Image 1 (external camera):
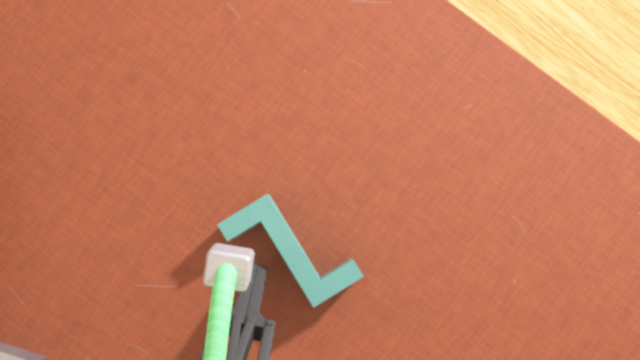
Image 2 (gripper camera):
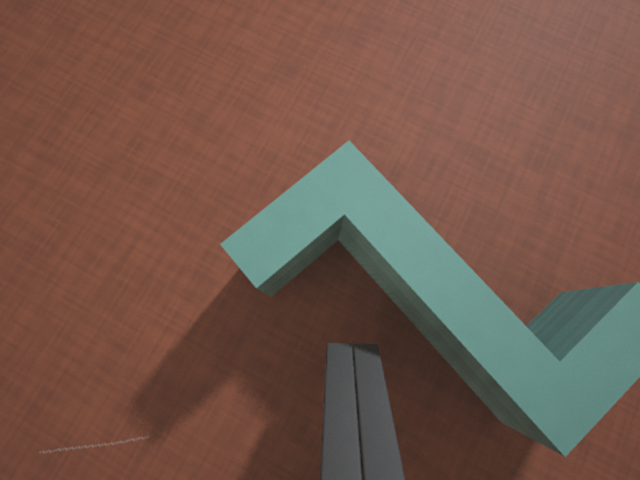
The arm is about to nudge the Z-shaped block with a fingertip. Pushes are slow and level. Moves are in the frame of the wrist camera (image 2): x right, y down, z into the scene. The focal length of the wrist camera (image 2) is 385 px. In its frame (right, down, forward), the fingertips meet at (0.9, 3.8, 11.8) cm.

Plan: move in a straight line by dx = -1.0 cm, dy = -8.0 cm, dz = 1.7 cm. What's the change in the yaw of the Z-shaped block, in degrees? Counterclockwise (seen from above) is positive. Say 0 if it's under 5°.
-33
